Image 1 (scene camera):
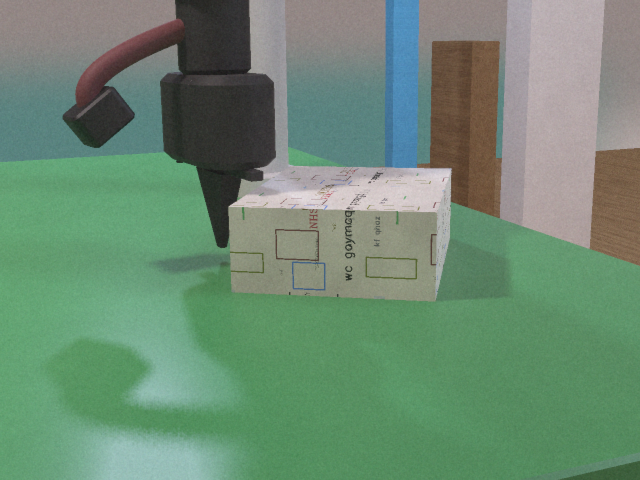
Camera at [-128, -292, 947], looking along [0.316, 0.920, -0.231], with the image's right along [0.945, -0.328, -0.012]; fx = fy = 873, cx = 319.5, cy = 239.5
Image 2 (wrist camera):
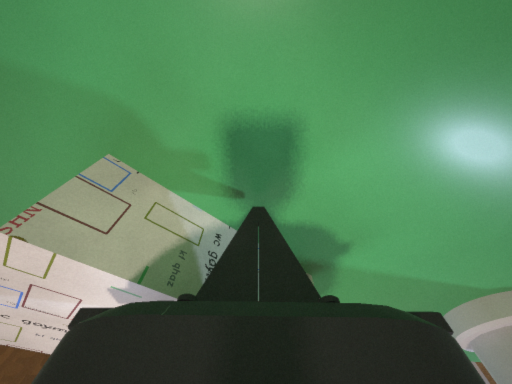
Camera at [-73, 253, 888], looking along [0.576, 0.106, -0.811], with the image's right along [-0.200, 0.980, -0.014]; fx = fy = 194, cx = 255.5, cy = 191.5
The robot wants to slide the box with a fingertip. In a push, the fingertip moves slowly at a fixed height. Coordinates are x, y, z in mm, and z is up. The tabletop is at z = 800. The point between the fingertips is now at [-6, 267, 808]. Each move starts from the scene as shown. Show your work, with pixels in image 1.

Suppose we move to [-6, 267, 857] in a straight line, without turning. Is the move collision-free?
Path of the gripper's tip: [222, 247] to [219, 175]
Height above the table: 8 mm to 57 mm
Nothing is in the way.
Answer: Yes.

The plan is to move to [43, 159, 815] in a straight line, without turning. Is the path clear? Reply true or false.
Path of the gripper's tip: [222, 247] to [347, 269]
Height above the table: 8 mm to 15 mm
After 16 mm, a finger hits the box at [255, 189].
Answer: false

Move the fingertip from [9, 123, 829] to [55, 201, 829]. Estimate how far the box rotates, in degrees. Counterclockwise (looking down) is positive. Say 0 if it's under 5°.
Center of mass: [352, 224]
Path: [310, 268] to [340, 230]
Looking along the push, its line passes 2 mm left of the center of mass.
That leaves almost no lever to turn it.
Answer: 0
